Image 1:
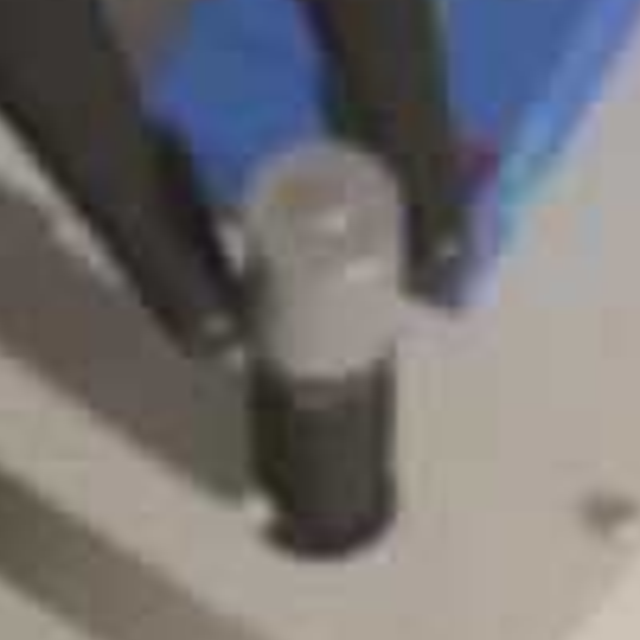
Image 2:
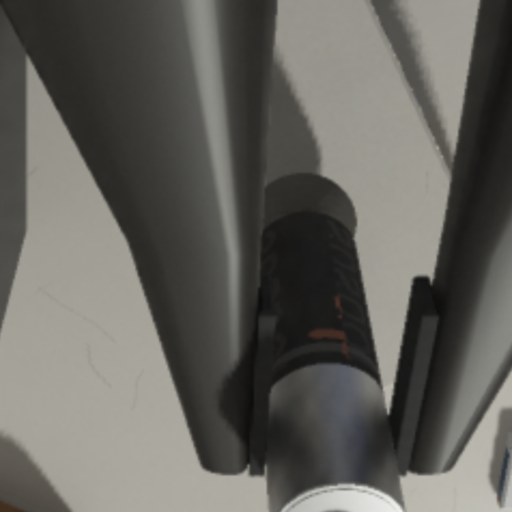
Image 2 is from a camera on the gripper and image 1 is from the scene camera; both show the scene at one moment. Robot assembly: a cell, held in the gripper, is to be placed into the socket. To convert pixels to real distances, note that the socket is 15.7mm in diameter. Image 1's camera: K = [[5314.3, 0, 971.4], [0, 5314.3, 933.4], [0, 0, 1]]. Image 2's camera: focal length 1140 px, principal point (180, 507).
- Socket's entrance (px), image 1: (322, 498)
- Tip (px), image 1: (322, 465)
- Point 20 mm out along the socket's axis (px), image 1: (311, 381)
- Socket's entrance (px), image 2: (299, 227)
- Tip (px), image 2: (303, 256)
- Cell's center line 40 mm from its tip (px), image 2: (330, 466)
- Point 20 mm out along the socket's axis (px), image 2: (312, 297)
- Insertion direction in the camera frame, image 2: [0.01, -0.62, 0.78]
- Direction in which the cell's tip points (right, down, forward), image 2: [0.00, -0.72, 0.69]
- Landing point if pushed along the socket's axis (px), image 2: (299, 233)
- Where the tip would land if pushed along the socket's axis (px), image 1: (325, 505)

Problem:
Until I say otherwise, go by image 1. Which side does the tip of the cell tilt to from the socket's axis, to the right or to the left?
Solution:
Left

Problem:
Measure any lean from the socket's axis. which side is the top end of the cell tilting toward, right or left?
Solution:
right

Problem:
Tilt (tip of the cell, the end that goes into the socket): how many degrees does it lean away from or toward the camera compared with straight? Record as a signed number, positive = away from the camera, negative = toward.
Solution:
7°

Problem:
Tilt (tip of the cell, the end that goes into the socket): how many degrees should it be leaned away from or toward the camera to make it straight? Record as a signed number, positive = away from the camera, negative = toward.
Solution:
-7°

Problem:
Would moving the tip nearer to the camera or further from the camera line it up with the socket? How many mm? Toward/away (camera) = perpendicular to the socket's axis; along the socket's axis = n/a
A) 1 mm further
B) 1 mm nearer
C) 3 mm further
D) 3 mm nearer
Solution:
A

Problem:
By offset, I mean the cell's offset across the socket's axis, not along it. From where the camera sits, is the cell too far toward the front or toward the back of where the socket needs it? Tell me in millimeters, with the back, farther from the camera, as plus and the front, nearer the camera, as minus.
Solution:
-1 mm

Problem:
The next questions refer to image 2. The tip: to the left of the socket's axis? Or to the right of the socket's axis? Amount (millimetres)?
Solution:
0 mm
